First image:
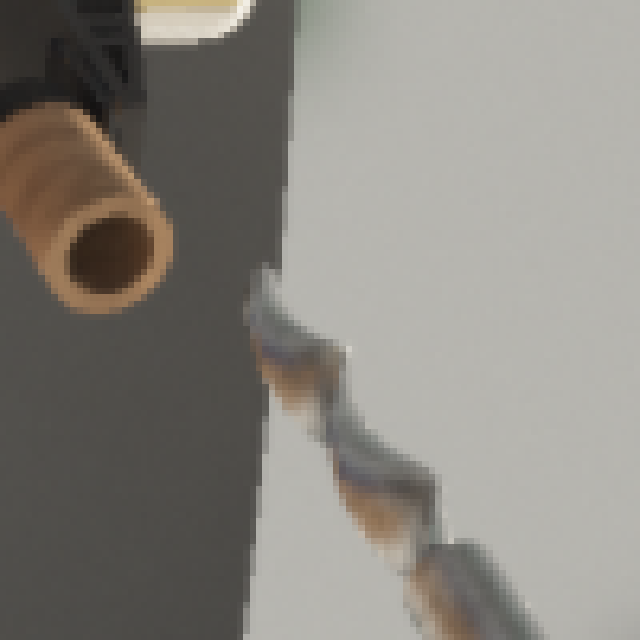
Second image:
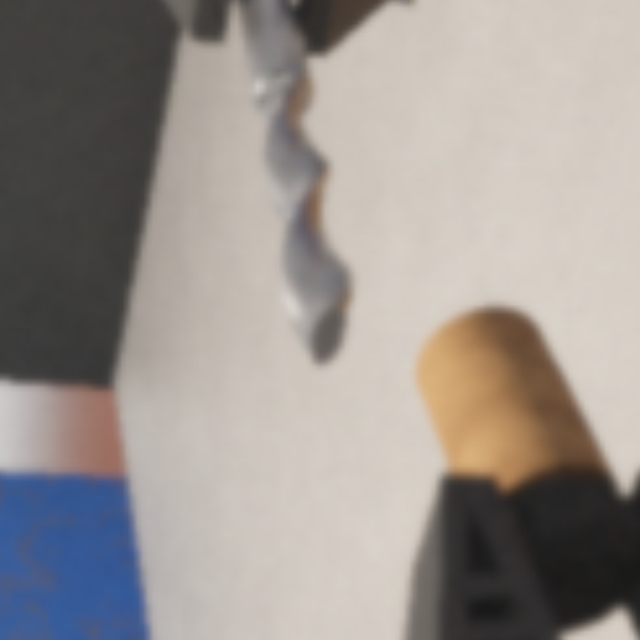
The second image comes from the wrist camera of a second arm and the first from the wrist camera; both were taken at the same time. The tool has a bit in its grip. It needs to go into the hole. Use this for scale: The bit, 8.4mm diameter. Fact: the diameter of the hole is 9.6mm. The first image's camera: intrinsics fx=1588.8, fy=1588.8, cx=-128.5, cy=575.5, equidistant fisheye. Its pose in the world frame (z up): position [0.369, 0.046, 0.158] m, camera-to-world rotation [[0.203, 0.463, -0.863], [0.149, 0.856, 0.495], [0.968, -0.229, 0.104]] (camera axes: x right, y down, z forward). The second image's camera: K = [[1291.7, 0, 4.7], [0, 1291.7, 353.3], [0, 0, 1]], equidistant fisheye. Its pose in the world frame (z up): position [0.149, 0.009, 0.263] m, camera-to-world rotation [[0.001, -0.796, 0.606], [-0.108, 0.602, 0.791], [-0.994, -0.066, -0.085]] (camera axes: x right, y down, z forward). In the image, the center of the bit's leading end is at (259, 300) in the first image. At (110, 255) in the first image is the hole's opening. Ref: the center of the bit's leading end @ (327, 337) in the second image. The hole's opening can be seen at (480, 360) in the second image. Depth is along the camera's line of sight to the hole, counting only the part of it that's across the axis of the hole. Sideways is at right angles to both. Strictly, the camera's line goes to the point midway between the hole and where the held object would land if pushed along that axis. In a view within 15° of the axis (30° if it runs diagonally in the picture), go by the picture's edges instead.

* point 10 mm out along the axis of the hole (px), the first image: (145, 307)
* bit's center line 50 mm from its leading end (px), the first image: (466, 608)
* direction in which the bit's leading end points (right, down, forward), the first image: [-0.14, -0.61, 0.78]
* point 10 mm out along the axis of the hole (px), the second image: (452, 300)
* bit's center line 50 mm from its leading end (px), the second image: (281, 82)
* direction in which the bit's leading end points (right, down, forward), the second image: [-0.07, 0.68, -0.73]
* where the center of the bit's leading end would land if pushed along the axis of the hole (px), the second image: (343, 382)
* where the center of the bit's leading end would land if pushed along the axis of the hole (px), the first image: (231, 264)
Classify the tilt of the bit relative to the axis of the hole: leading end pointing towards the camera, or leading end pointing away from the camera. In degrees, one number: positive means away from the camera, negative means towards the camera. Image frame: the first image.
7
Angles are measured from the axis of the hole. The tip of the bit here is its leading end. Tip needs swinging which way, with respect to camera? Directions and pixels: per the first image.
Toward the camera.
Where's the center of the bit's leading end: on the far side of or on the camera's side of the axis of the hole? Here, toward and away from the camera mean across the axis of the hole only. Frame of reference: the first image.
far side
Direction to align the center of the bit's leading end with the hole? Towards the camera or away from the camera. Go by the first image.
towards
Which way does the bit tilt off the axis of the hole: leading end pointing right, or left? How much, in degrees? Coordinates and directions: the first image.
right, 2°
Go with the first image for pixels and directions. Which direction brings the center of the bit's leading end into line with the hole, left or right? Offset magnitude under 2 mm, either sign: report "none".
left
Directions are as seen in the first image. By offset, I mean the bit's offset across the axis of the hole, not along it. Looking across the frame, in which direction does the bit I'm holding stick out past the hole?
To the right.
